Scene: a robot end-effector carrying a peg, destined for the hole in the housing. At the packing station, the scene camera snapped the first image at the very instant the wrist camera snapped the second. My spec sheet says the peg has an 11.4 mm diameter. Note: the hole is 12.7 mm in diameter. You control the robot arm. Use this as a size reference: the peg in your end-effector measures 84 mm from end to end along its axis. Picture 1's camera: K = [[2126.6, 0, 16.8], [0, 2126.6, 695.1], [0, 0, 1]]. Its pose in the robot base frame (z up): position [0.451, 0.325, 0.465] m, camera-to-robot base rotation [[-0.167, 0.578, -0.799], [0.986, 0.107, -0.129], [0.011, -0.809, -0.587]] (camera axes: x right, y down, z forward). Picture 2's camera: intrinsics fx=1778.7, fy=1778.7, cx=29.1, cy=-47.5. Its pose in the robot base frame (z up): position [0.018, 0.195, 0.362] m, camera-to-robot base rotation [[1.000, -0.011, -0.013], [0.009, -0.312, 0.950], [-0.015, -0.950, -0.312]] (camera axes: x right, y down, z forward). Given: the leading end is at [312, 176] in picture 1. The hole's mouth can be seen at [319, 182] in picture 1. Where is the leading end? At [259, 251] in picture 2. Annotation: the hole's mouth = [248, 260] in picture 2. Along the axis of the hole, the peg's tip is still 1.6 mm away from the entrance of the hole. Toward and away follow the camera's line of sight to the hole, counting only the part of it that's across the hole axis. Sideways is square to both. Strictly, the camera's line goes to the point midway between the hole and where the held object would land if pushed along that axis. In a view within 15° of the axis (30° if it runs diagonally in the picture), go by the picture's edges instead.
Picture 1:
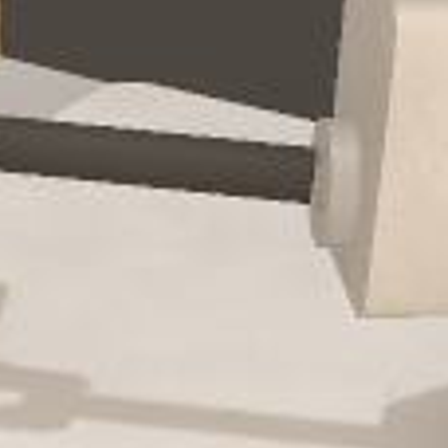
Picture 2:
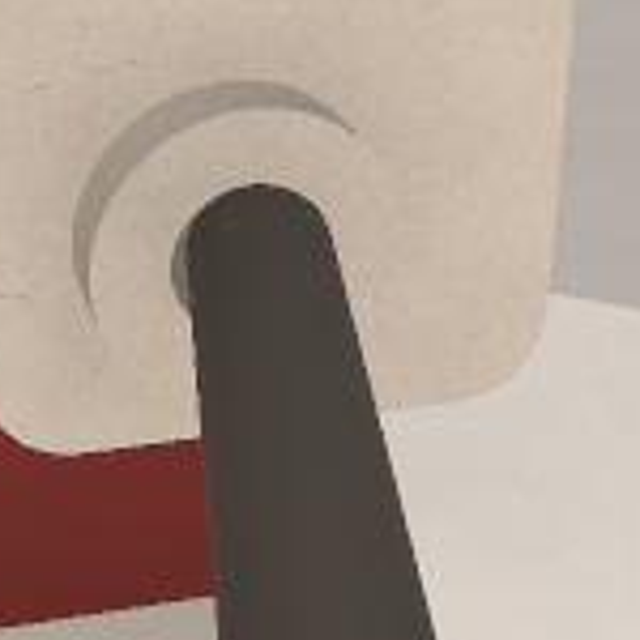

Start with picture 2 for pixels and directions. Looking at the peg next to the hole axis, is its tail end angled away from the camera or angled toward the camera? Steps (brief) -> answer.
Leading end at [259, 251]
30 mm back along its center line: [297, 477]
If it were straight, that would be at [419, 476]
The difference has a component of 58.0 px toward the camera
At about 13.19 px/mm, that's 58.0 / 13.19 = 4.4 mm
Its tail end leans asin(4.4 / 30) = 8° that way, so its leading end points away from the camera
Final answer: toward
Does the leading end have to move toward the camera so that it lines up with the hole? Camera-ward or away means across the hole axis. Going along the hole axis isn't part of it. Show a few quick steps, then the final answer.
Picture 2: leading end at [259, 251], hole at [248, 260]
Picture 1: leading end at [312, 176], hole at [319, 182]
Let g be the gap along the axis, d the offset away from picture 2's camera, and s the offset to the right in picture 2
s ≈ 1.1 mm
In picture 2 it looks -0.1 mm out along the axis: 0.55 g + 0.83 d - 0.01 s = -0.1
In picture 1 it looks 1.4 mm out along the axis: 0.98 g - 0.03 d - 0.18 s = 1.4
Solving: g = 1.6 mm, d = -1.2 mm
Final answer: no
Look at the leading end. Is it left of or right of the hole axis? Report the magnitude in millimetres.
right, 1.1 mm
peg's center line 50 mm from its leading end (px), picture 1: [71, 150]
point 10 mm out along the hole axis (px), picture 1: [270, 183]
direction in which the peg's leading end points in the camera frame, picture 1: [0.98, 0.14, -0.15]
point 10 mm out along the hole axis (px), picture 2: [292, 324]
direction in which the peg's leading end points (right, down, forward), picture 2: [0.05, -0.30, 0.95]
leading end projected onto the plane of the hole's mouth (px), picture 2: [252, 242]
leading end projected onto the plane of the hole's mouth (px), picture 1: [320, 176]
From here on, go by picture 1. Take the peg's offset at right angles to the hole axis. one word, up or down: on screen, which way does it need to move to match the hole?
down
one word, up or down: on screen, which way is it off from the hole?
up
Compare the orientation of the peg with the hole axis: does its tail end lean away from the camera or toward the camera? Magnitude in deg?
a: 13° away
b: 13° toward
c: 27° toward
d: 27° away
a
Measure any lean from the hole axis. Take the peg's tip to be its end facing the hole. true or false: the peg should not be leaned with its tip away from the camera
false
